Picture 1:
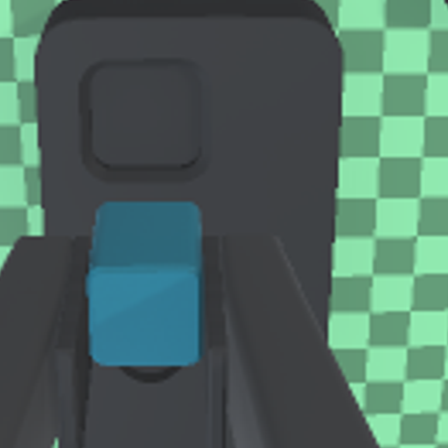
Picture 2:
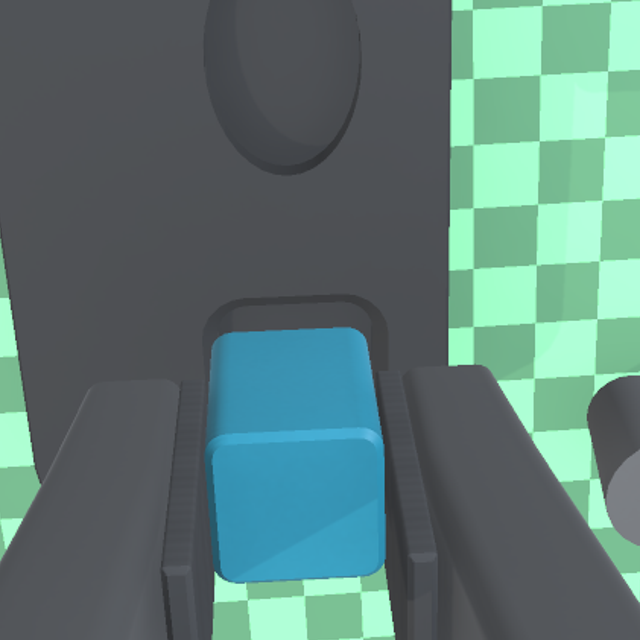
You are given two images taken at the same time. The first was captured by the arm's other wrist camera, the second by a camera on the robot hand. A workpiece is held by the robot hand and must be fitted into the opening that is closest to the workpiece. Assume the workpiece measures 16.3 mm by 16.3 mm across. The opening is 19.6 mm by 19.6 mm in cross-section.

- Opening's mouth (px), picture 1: (145, 122)
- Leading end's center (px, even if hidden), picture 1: (148, 246)
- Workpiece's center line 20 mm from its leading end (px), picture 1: (146, 308)
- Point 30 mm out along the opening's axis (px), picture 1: (142, 190)
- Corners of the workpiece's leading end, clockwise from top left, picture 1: (100, 204), (195, 203), (195, 287), (103, 287)
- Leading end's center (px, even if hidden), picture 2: (291, 396)
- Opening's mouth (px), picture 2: (297, 380)
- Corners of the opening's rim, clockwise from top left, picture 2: (215, 313), (373, 306), (375, 443), (225, 451)
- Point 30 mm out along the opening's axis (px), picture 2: (304, 505)
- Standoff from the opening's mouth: 26.3 mm
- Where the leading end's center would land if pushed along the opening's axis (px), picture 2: (287, 298)
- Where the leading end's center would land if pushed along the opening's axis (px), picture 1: (151, 181)

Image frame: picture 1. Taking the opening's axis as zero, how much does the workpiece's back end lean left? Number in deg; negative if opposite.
0

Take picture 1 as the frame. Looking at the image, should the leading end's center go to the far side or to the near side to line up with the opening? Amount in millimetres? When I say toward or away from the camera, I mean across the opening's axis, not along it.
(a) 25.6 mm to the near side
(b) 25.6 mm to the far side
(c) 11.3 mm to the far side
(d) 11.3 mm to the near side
d

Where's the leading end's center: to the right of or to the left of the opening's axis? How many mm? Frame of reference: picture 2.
Left, 0.8 mm

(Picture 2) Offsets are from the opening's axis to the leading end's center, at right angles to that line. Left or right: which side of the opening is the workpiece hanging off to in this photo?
left
